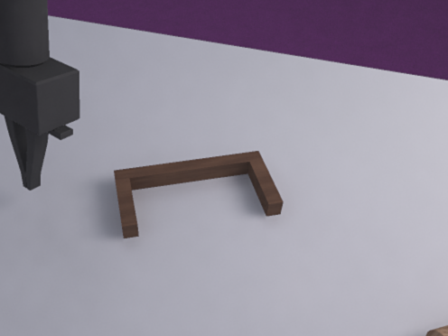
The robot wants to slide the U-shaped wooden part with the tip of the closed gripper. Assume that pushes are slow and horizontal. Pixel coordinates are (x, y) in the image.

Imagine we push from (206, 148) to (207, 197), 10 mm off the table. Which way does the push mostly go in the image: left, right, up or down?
down

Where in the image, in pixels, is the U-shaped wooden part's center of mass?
(192, 182)

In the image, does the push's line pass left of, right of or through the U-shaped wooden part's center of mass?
Right of it

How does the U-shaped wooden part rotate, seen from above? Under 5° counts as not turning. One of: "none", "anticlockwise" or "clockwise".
clockwise
